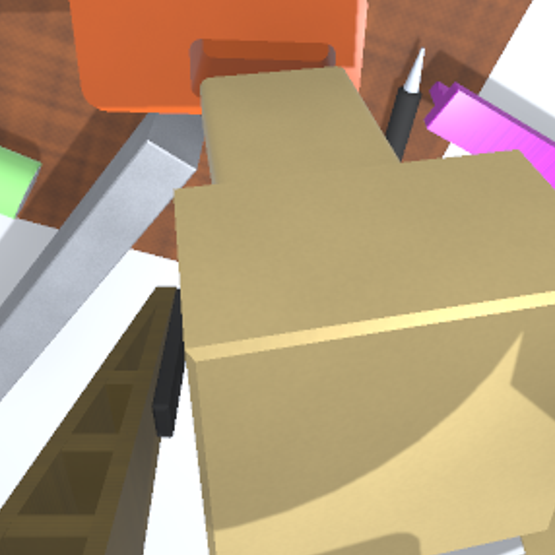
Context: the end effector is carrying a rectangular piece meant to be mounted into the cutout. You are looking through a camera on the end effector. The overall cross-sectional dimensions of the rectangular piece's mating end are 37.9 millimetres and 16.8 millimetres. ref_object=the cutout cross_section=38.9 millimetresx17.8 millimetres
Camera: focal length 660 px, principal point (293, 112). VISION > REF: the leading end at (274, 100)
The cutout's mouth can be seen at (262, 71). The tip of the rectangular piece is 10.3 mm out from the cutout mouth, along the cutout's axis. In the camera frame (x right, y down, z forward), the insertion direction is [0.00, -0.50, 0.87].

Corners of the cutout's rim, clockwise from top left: (188, 38), (336, 43), (332, 102), (191, 98)
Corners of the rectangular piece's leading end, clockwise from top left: (199, 78), (347, 65), (344, 121), (203, 136)
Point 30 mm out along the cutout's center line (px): (257, 129)
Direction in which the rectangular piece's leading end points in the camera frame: [-0.20, -0.49, 0.85]
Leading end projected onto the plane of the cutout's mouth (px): (275, 82)
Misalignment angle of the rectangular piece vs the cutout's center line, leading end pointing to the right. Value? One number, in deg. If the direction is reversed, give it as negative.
-11.3
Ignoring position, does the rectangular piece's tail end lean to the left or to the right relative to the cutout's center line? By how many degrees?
Right, 11.3°
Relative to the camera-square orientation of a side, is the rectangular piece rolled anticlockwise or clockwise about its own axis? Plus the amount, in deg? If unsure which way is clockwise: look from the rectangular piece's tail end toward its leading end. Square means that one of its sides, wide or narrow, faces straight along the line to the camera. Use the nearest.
Clockwise, 16.6°
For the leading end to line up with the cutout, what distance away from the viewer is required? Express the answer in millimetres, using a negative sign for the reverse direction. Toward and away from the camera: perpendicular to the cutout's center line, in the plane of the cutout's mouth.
-3.1
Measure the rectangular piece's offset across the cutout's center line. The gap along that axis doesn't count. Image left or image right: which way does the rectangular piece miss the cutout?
Image right
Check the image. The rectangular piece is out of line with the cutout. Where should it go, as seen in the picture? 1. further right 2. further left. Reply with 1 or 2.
2
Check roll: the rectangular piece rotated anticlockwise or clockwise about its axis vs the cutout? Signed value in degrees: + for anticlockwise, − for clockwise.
+2.2
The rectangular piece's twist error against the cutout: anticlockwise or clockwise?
The twist error is anticlockwise.
